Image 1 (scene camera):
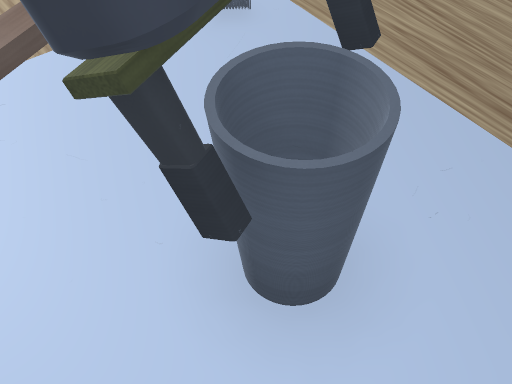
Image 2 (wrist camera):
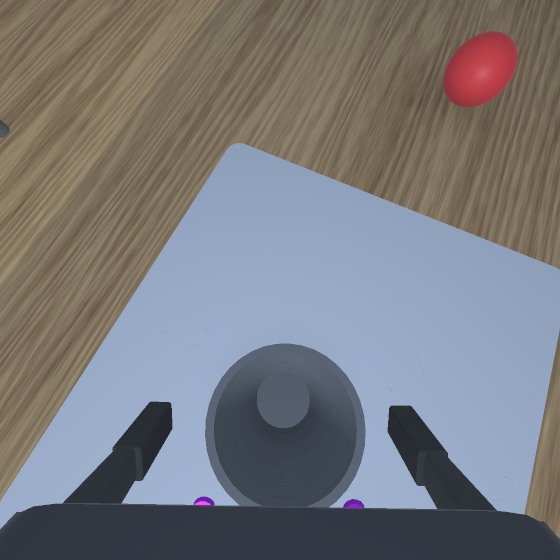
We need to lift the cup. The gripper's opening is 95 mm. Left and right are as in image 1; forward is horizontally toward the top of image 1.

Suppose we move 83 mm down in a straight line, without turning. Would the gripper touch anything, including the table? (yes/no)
yes
